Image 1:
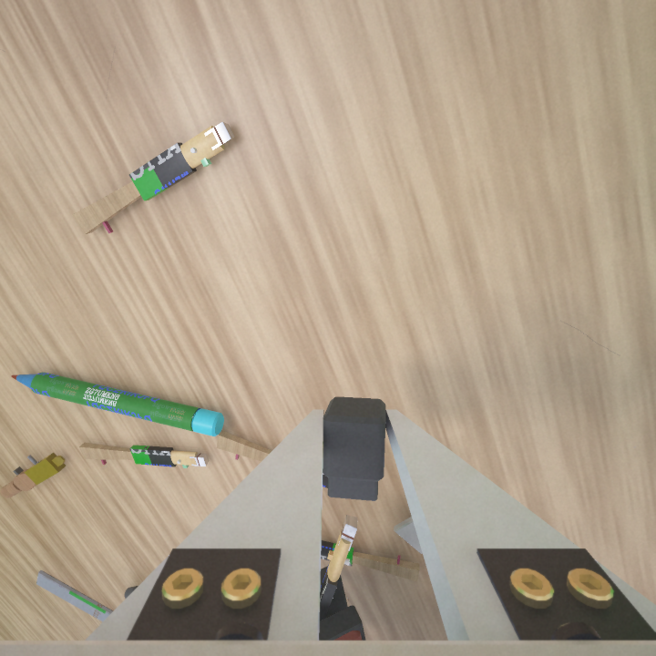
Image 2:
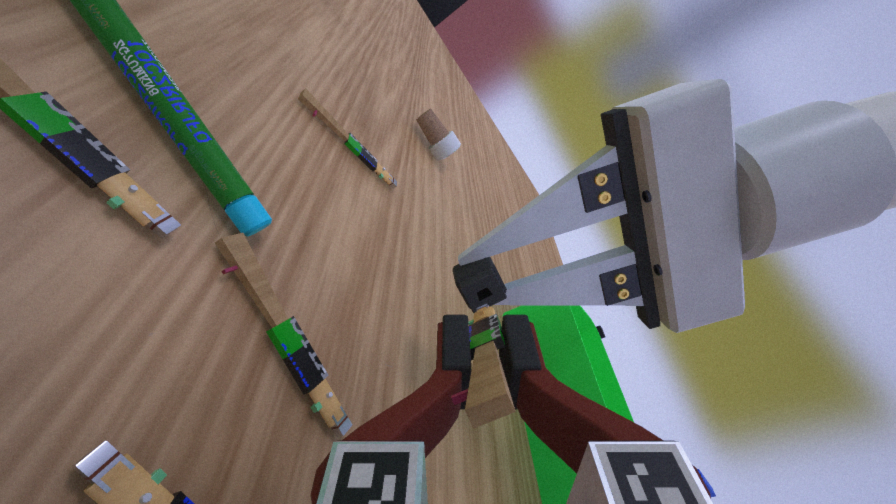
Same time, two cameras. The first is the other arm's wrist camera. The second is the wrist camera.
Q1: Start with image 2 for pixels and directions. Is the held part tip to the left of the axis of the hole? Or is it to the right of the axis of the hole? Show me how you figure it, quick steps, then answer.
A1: Tip at [483, 309], hole at [484, 293]
Gap along the axis ≈ 13.1 mm
Pushed straight in, it lands at [478, 295]
Its miss has a component of 5.6 px to the left
Scale that way ≈ 2.37 px/mm
Offset = 5.6 / 2.37 = 2.4 mm
=> left
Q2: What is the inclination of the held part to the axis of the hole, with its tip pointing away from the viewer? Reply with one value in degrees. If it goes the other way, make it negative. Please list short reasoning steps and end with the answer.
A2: If it were straight, the held part would be seen about 30° from end-on
It's seen about 14° from end-on
Its tail end leans 30 - 14 = 16° toward the viewer, so its tip points away from the viewer
=> 16
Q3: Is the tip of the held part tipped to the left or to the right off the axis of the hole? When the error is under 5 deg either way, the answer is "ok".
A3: ok
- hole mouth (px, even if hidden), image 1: [354, 484]
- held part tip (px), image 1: [351, 521]
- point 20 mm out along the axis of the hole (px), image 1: [353, 546]
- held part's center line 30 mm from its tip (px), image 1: [323, 600]
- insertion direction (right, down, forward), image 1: [0.01, -0.99, -0.14]
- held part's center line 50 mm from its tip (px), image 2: [486, 357]
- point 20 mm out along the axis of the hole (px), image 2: [493, 317]
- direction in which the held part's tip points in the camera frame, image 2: [0.08, -0.09, 0.99]
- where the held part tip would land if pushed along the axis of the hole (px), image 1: [352, 480]
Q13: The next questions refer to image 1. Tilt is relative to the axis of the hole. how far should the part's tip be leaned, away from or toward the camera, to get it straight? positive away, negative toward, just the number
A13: +3°
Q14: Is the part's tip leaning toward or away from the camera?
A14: It's leaning toward the camera.
